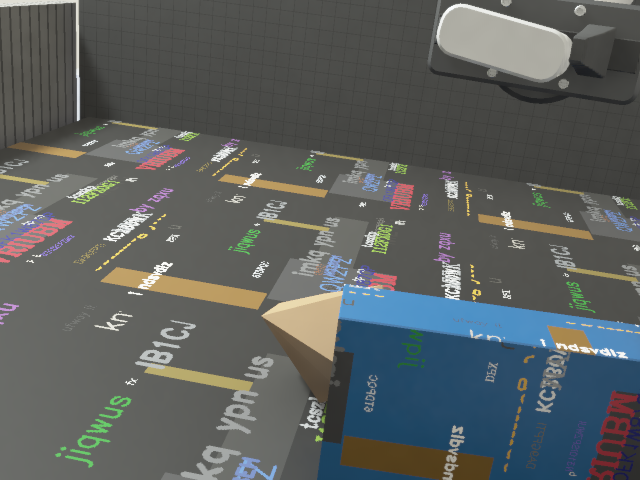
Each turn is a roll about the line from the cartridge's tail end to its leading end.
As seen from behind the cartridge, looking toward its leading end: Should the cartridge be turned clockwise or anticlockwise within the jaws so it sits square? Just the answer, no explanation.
clockwise
